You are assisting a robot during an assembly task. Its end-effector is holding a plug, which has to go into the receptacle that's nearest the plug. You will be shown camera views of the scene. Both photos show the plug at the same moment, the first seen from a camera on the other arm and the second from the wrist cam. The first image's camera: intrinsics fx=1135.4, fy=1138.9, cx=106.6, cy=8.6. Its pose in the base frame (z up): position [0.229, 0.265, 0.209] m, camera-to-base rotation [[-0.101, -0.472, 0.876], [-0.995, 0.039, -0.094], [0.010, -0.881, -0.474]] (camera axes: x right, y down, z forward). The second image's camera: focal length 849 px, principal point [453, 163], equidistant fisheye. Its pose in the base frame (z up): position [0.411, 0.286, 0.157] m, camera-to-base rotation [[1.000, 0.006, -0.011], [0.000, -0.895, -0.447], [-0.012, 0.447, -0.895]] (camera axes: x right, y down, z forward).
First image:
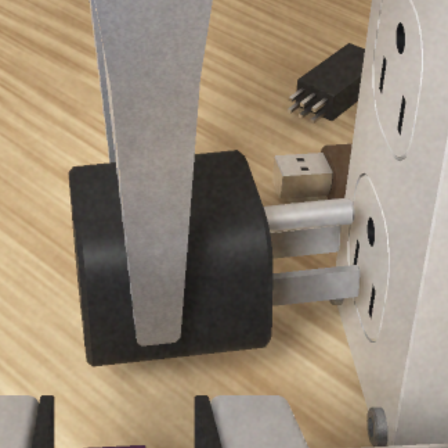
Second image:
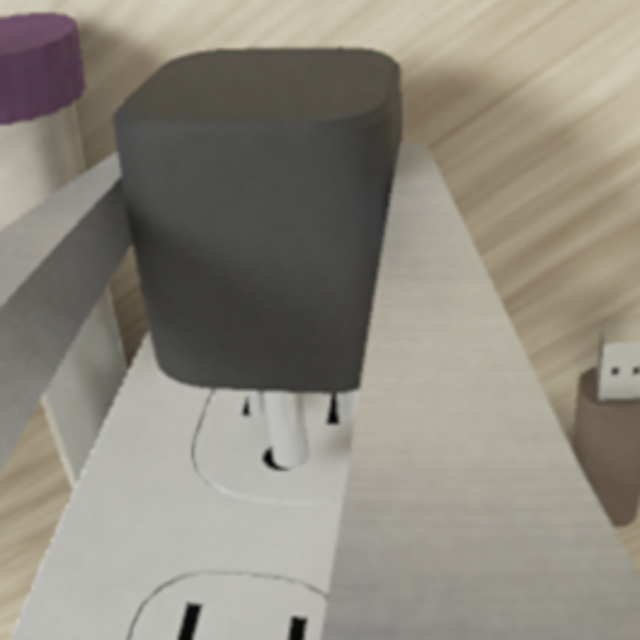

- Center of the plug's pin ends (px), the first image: [350, 236]
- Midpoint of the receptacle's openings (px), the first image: [367, 256]
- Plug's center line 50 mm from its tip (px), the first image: [81, 264]
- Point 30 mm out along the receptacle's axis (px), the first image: [205, 258]
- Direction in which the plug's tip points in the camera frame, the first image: [0.99, -0.09, 0.06]
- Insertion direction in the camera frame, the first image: [1.00, -0.01, 0.03]
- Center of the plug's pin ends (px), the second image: [298, 430]
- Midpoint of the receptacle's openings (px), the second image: [287, 428]
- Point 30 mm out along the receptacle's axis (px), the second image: [278, 257]
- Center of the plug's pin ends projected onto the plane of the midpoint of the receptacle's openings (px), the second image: [299, 445]
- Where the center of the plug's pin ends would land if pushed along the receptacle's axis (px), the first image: [366, 235]

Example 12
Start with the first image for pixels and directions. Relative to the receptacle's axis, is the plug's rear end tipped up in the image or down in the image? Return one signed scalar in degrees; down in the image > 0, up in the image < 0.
5.2
